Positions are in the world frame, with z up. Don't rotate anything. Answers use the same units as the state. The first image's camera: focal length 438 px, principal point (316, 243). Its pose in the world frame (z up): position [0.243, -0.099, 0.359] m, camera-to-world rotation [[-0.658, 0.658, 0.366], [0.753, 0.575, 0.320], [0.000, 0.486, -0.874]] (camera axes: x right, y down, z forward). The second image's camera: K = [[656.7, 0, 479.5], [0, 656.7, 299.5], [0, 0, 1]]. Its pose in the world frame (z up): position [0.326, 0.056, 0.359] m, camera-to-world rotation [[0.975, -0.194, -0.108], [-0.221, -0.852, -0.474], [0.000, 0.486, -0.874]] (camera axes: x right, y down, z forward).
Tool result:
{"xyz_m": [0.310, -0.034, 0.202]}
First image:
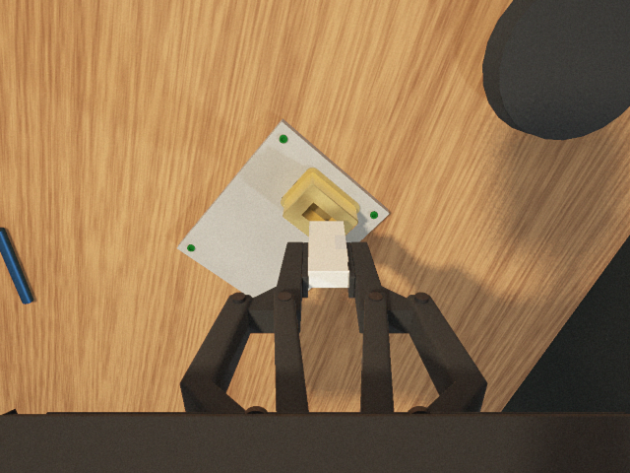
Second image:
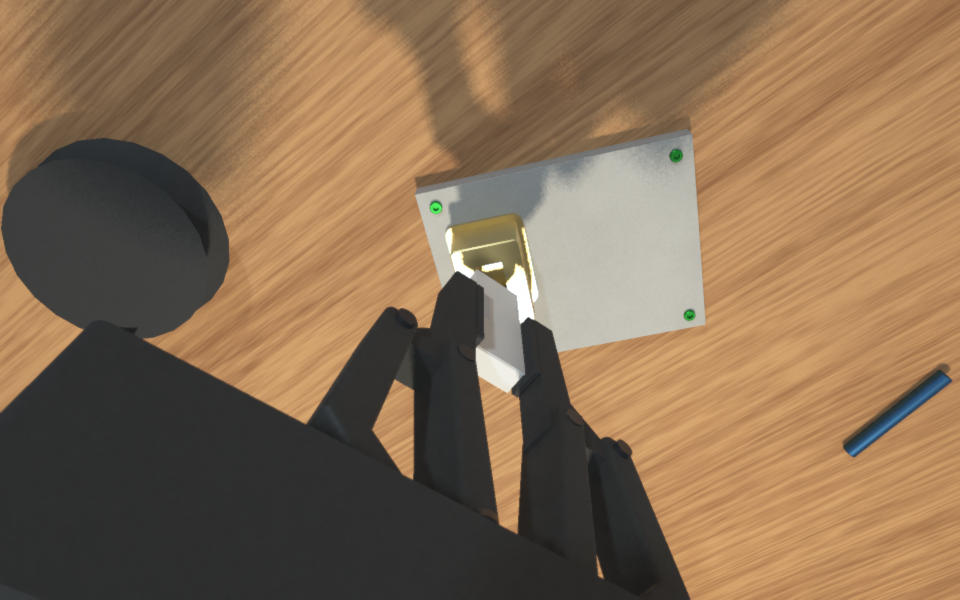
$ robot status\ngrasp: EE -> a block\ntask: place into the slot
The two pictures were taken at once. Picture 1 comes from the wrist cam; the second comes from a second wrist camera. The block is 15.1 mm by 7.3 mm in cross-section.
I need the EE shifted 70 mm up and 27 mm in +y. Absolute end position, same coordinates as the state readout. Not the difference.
[0.310, -0.007, 0.272]
